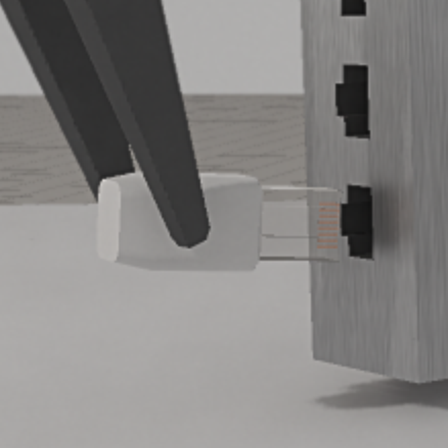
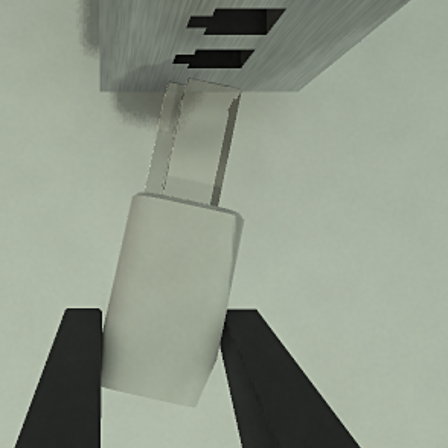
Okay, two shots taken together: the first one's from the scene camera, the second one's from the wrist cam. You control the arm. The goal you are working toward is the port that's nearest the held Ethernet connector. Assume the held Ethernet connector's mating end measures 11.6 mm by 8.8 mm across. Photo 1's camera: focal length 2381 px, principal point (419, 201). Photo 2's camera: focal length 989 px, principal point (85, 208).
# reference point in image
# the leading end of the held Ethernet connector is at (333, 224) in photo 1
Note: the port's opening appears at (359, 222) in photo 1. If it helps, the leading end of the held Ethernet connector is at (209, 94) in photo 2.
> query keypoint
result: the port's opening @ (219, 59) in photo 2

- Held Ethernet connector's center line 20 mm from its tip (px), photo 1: (218, 222)
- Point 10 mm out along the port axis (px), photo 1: (309, 228)
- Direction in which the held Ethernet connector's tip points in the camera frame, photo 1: [0.91, 0.02, 0.42]
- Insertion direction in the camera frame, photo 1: [0.80, -0.09, 0.60]
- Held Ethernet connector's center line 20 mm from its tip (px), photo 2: (177, 248)
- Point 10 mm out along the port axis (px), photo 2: (220, 138)
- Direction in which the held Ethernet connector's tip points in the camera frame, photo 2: [0.22, -0.97, 0.14]
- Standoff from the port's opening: 4.5 mm
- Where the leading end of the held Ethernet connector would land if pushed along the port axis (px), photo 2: (209, 59)
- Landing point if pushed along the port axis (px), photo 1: (355, 221)

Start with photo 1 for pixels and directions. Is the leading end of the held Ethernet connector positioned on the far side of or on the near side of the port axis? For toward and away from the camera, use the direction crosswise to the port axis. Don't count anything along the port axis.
Far side

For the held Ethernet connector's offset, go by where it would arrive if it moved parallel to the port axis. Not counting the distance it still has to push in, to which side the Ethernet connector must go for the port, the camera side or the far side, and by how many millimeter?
To the camera side, 1.3 mm.

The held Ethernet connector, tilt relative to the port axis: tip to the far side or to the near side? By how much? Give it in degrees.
11° to the near side

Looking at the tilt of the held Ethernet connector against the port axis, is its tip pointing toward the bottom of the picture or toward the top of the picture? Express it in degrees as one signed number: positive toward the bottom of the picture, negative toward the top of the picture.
7

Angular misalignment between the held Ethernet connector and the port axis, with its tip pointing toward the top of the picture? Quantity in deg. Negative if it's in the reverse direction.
-7
